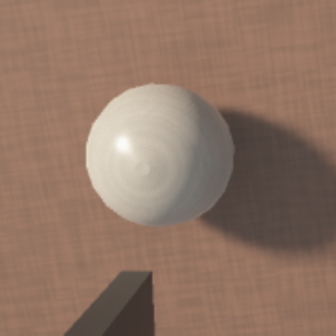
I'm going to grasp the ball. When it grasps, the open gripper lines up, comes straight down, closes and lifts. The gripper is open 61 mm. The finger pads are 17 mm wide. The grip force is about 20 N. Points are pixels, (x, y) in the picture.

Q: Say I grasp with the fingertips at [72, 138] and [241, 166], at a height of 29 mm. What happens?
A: It's held firmly, and lifts cleanly.
